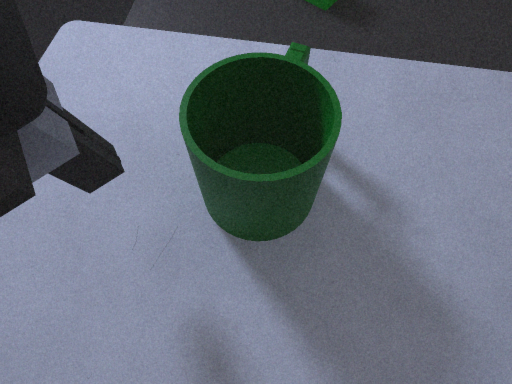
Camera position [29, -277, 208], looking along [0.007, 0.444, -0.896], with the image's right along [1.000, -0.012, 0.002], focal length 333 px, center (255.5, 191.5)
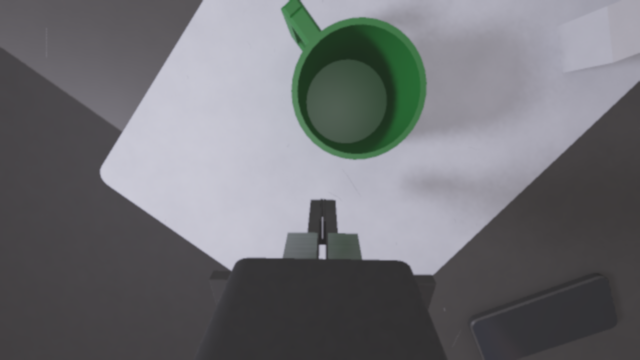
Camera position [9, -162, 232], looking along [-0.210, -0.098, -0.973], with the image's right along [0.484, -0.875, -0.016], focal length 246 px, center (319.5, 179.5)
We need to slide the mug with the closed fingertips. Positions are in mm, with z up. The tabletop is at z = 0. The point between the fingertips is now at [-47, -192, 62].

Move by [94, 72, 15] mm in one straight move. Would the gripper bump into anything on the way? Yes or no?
Yes
